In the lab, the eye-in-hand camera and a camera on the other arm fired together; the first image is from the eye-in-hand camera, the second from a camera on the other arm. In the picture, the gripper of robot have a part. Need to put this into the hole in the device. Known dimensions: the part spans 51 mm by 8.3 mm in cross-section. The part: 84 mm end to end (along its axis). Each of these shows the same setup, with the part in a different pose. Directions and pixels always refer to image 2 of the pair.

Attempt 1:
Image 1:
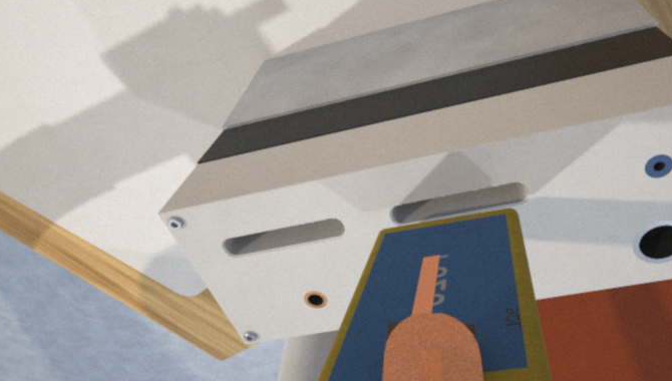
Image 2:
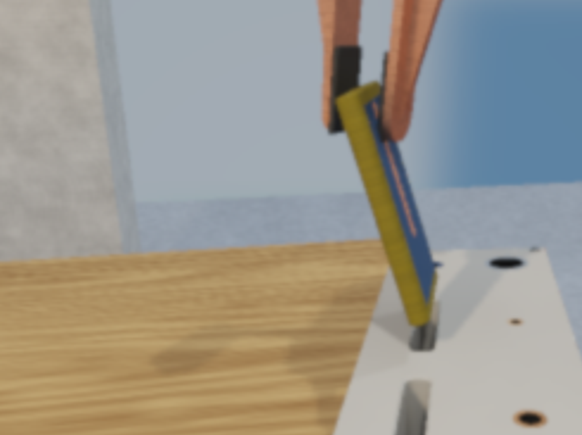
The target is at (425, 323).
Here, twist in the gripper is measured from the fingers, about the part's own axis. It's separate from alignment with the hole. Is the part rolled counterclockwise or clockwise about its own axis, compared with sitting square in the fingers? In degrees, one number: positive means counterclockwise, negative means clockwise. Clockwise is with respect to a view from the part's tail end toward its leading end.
19
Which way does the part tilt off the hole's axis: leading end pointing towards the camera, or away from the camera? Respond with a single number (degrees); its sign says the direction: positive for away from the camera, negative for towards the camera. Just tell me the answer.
-1
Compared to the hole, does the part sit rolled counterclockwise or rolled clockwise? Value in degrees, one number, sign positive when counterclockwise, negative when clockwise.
-1
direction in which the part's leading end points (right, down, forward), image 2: [0.32, 0.89, 0.32]
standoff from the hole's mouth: 0.0120 m

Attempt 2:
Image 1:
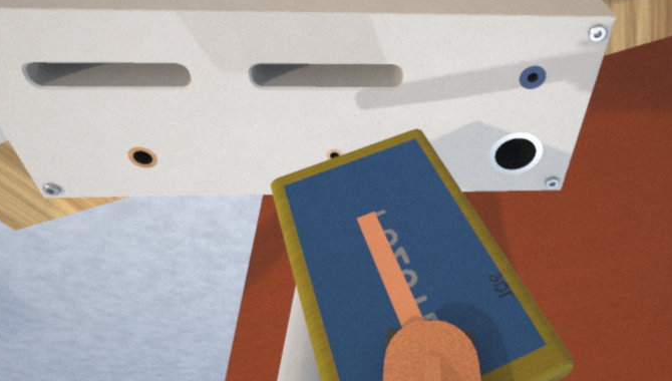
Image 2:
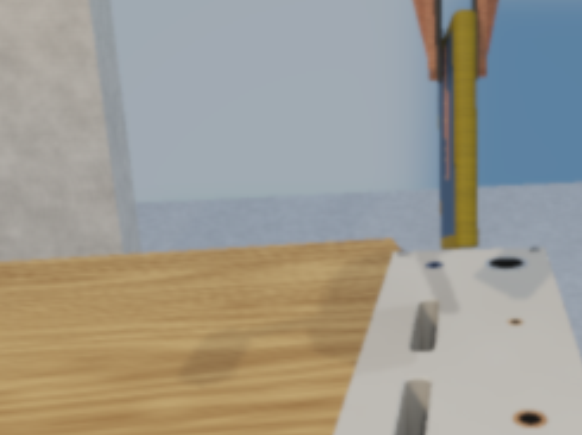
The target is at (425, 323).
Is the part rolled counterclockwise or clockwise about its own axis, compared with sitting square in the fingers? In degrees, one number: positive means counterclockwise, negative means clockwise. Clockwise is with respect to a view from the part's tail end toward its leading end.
10
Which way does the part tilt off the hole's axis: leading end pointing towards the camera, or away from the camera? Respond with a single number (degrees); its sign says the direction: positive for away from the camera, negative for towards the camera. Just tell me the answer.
-18
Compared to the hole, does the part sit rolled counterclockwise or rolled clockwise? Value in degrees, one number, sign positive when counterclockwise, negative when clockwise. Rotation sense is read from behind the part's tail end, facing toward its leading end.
10
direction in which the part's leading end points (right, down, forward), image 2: [0.02, 1.00, 0.07]
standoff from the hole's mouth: 0.0289 m
